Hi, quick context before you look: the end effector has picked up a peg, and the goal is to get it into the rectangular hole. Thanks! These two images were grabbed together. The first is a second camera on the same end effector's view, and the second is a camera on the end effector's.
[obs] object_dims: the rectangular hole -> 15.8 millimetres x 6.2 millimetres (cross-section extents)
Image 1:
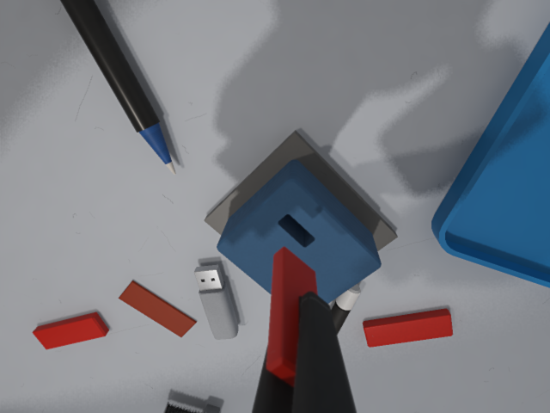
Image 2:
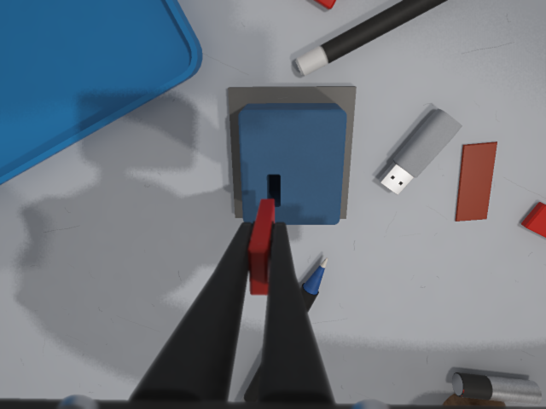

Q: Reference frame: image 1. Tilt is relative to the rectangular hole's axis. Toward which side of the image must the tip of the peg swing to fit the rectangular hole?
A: Right

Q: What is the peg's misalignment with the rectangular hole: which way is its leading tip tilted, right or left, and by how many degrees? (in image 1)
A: Left, 3 degrees

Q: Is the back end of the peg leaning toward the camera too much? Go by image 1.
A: No

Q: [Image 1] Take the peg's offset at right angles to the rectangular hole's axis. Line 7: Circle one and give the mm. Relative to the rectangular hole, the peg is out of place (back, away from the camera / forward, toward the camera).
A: Forward, toward the camera, 2 mm

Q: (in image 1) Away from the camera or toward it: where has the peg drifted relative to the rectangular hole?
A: Toward it
